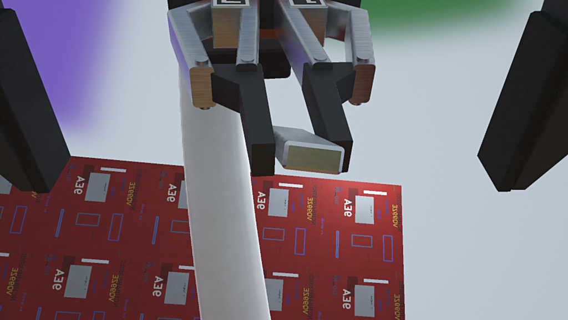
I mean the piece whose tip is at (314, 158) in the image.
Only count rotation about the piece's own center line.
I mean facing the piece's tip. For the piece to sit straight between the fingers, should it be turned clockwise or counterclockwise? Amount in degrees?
counterclockwise, 9°
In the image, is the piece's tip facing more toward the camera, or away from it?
toward
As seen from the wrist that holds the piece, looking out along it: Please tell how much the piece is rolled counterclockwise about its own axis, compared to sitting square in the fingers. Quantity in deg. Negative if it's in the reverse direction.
+9
